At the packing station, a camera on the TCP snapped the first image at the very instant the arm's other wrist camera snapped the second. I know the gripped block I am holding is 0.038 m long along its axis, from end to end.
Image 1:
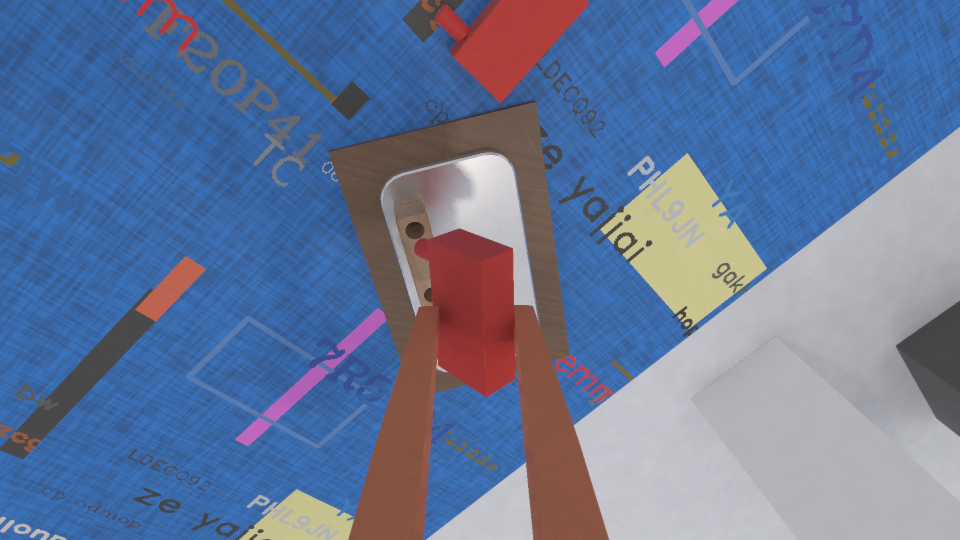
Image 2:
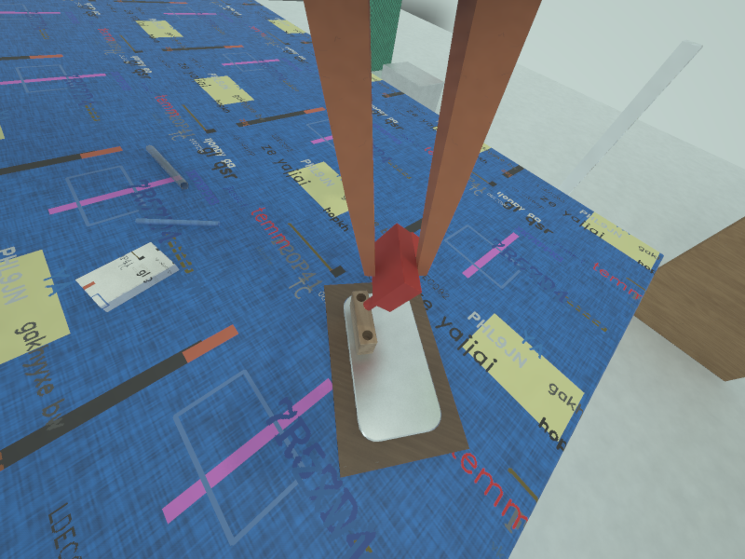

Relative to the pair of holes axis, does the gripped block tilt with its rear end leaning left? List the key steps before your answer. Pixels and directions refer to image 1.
Leading end at (424, 286)
30 mm back along its center line: (481, 316)
If it were straight, that would be at (434, 336)
The difference has a component of 50.5 px right
At about 3.2 px/mm, that's 50.5 / 3.2 = 15.8 mm
Its rear end leans asin(15.8 / 30) = 32° that way, so its leading end points left
Final answer: No
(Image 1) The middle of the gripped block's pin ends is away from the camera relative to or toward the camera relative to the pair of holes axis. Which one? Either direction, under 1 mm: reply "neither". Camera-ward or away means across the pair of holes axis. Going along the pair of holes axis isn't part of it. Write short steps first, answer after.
Image 1: leading end at (424, 286), pair of holes at (424, 263)
Image 2: leading end at (366, 286), pair of holes at (364, 315)
Let g be the gap along the axis, d the offset away from image 1's camera, and s the offset to the right in image 1
s ≈ -1.6 mm
In image 1 it looks 8.1 mm out along the axis: 0.48 g + 0.88 d + 0.01 s = 8.1
In image 2 it looks 18.6 mm out along the axis: 0.47 g - 0.83 d + 0.29 s = 18.6
Solving: g = 29.0 mm, d = -6.6 mm
Final answer: Toward
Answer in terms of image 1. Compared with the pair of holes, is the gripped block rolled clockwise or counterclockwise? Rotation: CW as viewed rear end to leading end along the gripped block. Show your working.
Across its leading end, its midline runs from (420, 238) to (429, 331)
Matched to the pair of holes, that would run from (412, 241) to (436, 327)
So it's rolled about 10° clockwise
Final answer: Clockwise
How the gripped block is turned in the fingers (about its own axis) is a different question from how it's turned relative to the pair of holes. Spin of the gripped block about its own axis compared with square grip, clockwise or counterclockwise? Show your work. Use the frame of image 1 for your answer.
Across its leading end, its midline runs from (420, 238) to (429, 331)
Square in the fingers, that would run from (422, 237) to (427, 332)
So it's rolled about 3° counterclockwise
Final answer: Counterclockwise
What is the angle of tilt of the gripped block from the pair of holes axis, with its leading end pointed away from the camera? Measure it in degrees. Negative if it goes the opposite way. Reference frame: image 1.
1
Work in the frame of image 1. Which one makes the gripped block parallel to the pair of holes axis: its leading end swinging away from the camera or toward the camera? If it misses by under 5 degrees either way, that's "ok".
ok
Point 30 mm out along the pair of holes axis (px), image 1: (432, 303)
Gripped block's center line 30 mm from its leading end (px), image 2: (398, 262)
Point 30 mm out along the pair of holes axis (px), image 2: (370, 294)
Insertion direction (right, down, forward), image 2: [-0.16, 0.57, 0.80]
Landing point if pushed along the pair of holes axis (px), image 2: (361, 307)
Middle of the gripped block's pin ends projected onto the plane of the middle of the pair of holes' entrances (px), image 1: (417, 250)
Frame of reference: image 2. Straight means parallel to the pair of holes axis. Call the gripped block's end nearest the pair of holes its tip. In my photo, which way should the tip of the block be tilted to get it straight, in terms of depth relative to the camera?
Away from the camera
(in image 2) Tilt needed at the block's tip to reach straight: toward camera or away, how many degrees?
Away, 12°
